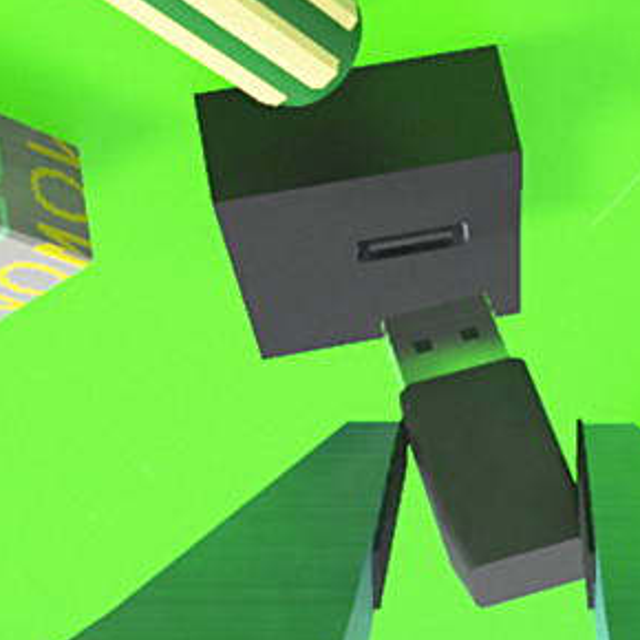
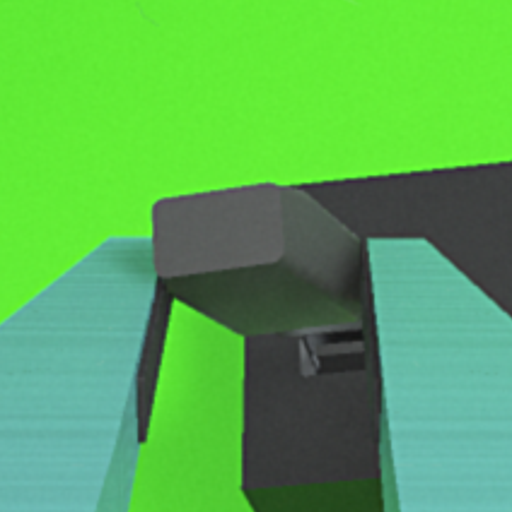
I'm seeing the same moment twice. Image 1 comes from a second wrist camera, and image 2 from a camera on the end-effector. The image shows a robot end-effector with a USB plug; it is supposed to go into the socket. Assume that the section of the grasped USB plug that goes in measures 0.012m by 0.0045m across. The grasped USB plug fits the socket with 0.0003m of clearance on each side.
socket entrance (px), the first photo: [412, 243]
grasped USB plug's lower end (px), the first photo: [435, 318]
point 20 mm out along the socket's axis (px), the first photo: [445, 401]
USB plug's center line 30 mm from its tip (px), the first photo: [511, 521]
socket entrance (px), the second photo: [356, 350]
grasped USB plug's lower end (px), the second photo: [332, 310]
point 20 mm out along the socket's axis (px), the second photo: [320, 258]
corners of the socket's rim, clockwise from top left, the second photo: [300, 335], [412, 324], [413, 365], [300, 376]
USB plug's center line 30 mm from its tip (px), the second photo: [241, 247]
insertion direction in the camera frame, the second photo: [0.17, 0.48, 0.86]
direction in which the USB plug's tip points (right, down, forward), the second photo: [0.25, 0.18, 0.95]
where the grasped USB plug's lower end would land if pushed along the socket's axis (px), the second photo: [349, 355]
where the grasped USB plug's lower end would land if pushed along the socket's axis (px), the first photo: [418, 239]

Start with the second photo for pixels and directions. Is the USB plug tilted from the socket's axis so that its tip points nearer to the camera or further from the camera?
further

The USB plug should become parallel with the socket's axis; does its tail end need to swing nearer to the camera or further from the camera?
further

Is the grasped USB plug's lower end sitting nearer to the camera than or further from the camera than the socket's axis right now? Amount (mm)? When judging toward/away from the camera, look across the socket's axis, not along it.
0 mm

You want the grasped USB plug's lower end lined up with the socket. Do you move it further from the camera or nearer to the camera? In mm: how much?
0 mm

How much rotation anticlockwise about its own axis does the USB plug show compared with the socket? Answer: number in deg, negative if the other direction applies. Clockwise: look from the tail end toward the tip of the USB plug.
0

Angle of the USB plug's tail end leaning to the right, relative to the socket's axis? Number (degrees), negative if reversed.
-11

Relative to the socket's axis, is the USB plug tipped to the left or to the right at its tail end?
left

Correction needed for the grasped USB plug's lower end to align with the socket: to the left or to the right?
right
